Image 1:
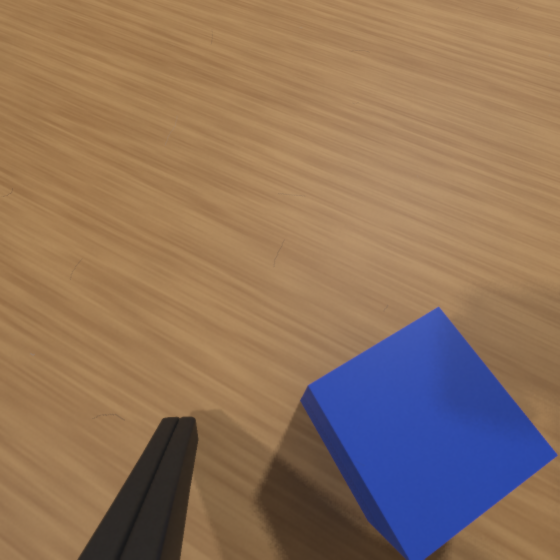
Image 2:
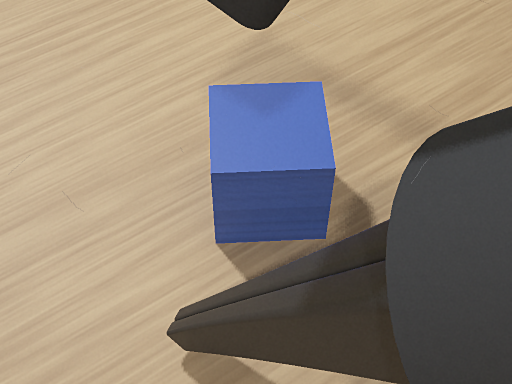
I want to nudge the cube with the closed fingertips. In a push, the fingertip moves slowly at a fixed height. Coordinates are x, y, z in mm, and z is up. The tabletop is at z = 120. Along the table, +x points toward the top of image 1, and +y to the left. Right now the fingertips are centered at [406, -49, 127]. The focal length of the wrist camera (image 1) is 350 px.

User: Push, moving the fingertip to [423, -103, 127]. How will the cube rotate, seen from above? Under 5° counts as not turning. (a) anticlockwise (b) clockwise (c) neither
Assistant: b

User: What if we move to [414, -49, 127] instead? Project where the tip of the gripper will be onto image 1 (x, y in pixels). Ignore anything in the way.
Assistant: [184, 397]
